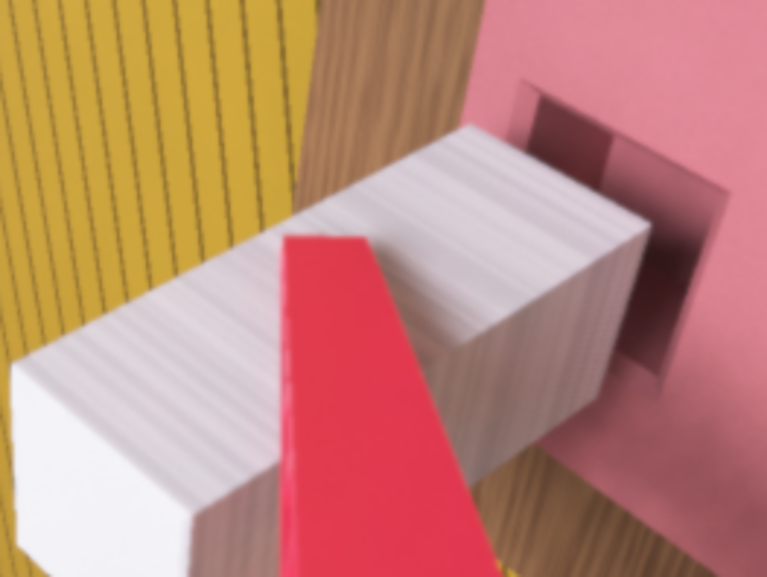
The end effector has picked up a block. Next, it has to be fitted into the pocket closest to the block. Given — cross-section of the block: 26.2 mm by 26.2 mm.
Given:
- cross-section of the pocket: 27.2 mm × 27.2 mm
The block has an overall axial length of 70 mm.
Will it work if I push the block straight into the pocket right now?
Not yet. Swing the block's back end 4° up in the image, pivoting on its tip. Shift the block 1 mm down in the image. Then push it straight in.
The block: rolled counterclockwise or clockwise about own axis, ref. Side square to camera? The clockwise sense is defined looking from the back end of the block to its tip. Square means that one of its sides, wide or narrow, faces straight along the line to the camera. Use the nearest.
Counterclockwise
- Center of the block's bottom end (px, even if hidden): [537, 260]
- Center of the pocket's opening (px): [588, 241]
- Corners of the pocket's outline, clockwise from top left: [528, 98], [711, 199], [648, 383], [485, 277]
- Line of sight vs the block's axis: 45°
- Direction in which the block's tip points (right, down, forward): [0.76, -0.43, 0.49]
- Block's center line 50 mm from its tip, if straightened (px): [226, 414]
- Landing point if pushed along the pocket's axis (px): [583, 237]
